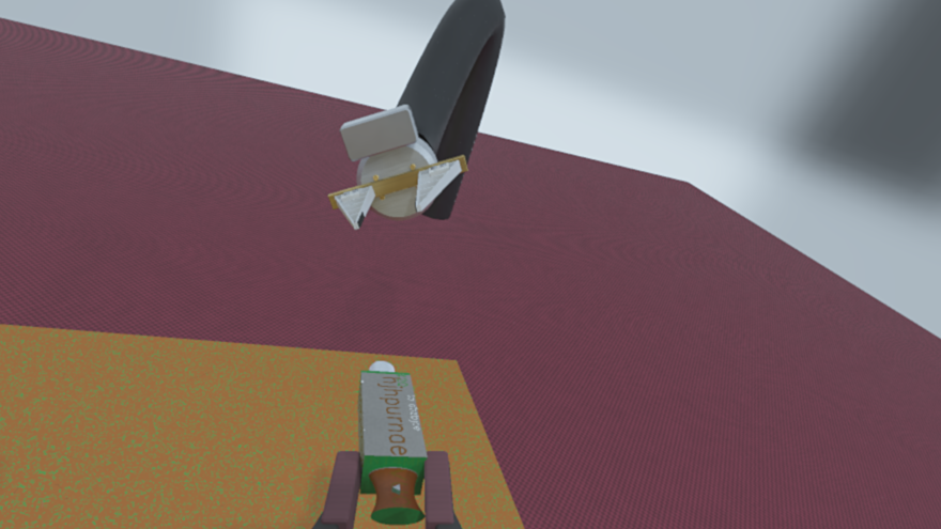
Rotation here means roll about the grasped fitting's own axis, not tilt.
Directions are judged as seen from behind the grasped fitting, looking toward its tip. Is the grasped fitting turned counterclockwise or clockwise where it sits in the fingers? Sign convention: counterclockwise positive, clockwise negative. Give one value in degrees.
-8
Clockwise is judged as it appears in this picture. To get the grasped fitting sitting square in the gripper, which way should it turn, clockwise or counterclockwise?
Counterclockwise
